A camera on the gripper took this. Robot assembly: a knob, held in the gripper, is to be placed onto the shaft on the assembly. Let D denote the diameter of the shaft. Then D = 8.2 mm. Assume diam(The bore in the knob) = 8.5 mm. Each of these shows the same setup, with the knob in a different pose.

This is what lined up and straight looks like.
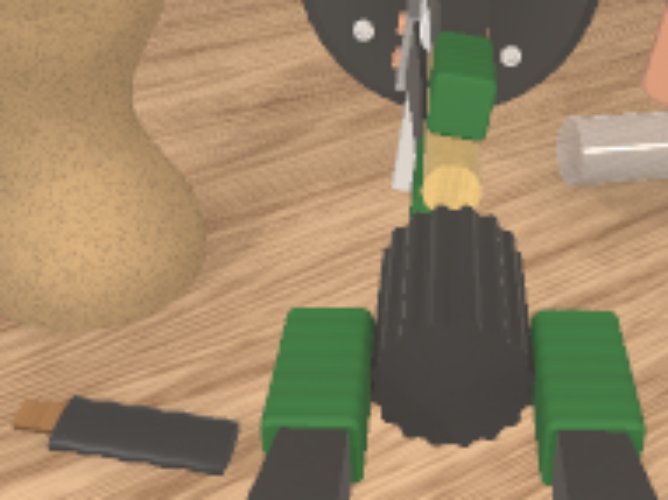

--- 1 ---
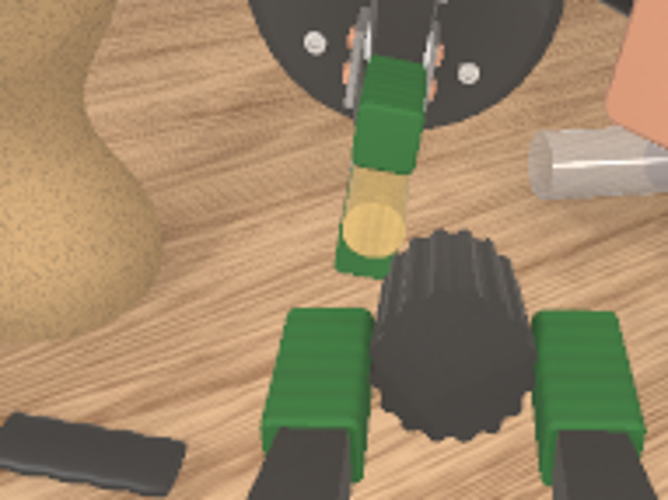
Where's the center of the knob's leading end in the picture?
(450, 294)
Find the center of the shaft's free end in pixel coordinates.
(373, 230)

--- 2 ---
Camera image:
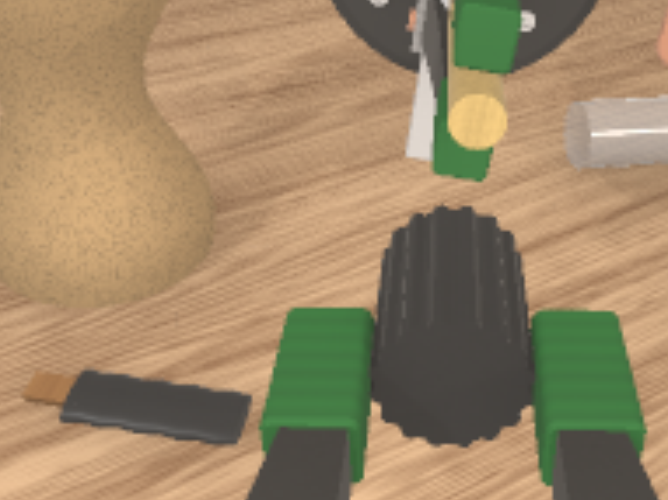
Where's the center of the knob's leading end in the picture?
(451, 266)
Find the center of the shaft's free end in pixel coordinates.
(477, 122)
